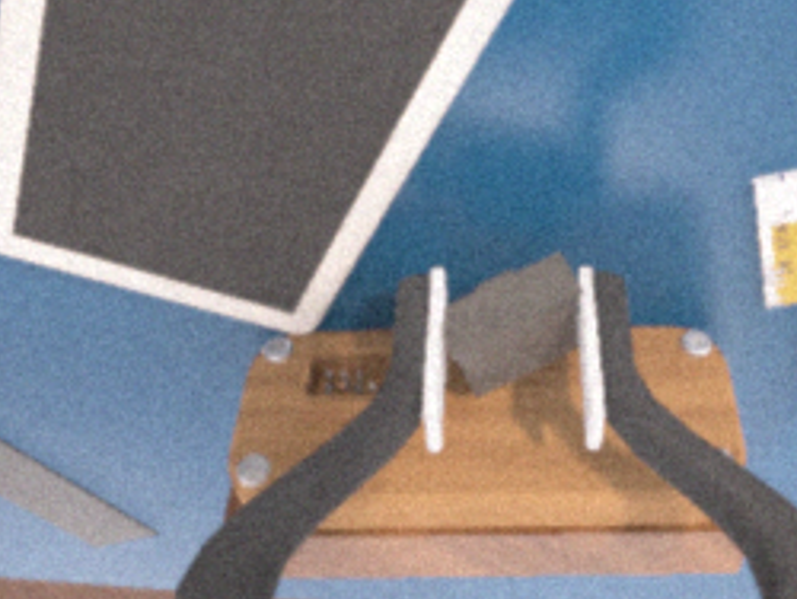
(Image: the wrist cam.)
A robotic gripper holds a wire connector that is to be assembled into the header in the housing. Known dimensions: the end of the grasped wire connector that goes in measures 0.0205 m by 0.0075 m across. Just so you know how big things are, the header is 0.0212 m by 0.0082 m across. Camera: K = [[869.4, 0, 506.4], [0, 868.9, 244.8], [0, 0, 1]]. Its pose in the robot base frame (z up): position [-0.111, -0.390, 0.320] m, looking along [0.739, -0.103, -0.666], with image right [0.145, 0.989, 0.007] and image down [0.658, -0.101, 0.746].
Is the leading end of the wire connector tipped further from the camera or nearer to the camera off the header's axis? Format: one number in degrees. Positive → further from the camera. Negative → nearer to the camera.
8
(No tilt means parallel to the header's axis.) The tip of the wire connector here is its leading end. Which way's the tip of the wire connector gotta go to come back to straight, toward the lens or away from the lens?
Toward
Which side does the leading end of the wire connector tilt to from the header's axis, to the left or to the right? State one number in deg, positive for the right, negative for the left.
9
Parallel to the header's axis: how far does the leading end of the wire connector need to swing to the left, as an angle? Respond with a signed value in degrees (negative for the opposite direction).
9
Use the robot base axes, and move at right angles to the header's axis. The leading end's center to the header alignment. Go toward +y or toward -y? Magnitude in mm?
-y, 25.3 mm
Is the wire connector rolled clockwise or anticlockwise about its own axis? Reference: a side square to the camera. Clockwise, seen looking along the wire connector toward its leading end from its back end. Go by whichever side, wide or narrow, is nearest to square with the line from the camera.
Anticlockwise
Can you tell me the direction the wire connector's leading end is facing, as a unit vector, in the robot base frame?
[0.99, 0.00, -0.16]
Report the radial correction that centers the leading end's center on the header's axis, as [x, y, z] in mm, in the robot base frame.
[-3.4, -25.3, 1.8]
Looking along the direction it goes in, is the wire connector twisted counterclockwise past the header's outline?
Yes.
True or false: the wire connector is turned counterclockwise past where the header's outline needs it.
True
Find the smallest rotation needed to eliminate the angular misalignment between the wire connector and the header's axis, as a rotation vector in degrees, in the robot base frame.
[-1, -9, -7]
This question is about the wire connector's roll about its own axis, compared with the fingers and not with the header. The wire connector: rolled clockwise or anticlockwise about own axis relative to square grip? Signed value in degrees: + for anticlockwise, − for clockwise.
25
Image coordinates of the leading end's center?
(522, 354)
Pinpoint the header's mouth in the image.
(371, 374)
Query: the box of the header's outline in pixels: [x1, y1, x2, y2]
[304, 353, 435, 396]
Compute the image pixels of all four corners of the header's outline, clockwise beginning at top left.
(311, 355), (435, 353), (432, 394), (304, 396)
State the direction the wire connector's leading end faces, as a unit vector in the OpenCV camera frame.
[0.14, 0.53, 0.84]
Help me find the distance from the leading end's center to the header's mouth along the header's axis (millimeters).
2.7 mm
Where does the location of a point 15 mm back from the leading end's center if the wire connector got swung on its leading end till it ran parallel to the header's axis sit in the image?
(522, 298)
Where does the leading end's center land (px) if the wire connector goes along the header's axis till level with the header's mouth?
(522, 363)
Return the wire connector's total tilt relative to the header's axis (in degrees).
12°
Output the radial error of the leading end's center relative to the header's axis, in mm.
25.6 mm
